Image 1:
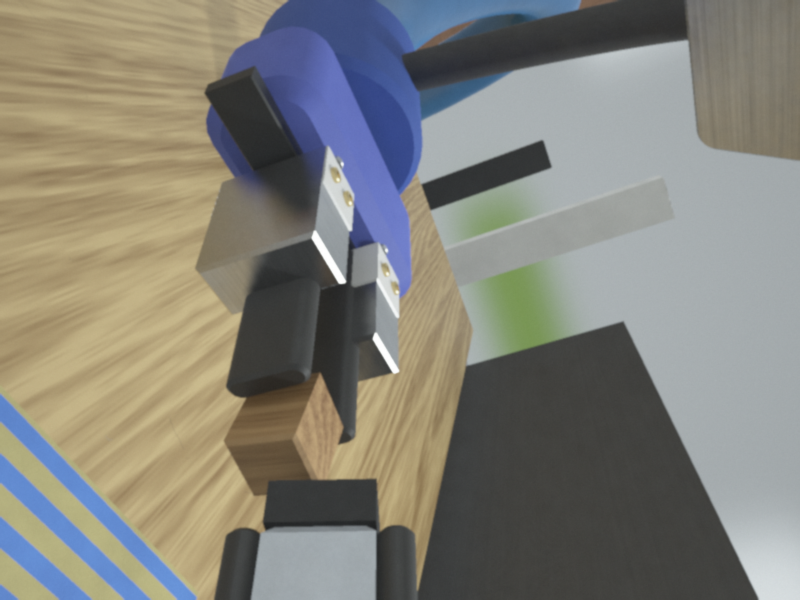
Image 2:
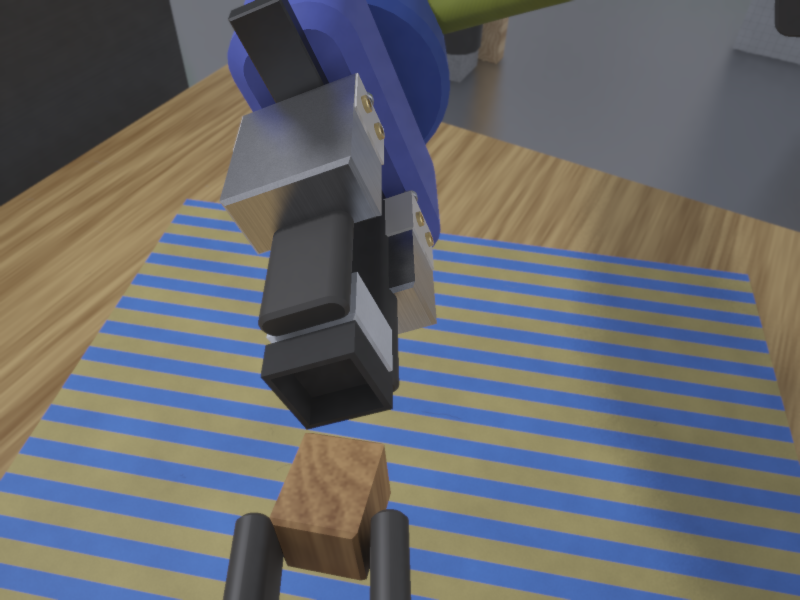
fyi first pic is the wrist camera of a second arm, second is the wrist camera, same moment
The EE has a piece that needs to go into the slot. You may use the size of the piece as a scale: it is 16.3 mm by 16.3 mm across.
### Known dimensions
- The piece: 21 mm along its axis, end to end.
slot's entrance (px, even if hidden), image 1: (327, 506)
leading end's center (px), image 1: (272, 468)
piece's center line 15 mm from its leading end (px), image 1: (293, 419)
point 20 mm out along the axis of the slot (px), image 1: (333, 421)
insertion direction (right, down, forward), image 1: [0.01, 0.70, -0.72]
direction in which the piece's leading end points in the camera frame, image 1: [-0.15, 0.53, -0.83]
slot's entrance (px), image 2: (328, 393)
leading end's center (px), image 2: (350, 460)
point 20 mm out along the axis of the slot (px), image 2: (322, 483)
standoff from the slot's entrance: 8.7 mm
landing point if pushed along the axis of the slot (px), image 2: (351, 424)
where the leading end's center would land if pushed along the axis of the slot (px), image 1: (267, 507)
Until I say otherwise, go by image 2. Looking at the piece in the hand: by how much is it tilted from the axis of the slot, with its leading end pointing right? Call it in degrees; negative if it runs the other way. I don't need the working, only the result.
+14.8
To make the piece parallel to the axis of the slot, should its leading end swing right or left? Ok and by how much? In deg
left, 14.8 degrees
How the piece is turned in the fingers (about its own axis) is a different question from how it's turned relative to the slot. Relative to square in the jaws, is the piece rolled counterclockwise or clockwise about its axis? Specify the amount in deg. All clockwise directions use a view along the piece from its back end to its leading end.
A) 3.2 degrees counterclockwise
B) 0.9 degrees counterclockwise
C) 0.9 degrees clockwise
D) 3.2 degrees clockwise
A
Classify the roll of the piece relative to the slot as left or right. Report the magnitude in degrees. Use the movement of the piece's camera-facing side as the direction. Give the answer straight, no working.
right, 16.4 degrees
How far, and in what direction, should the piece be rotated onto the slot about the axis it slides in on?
16.4 degrees counterclockwise
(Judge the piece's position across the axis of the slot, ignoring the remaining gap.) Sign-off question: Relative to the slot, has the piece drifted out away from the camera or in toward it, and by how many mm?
Out away from the camera, 10.7 mm
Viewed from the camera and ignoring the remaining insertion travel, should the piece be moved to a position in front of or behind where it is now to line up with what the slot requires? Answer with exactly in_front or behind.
in_front
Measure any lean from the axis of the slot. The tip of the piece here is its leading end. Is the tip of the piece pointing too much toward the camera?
No
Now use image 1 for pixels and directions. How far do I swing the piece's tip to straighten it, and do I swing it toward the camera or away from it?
10.2°, away from the camera
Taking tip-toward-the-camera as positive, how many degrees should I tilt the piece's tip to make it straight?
-10.2 degrees
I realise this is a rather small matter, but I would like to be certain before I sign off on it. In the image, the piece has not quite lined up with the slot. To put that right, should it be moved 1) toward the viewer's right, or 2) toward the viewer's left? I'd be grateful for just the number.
1
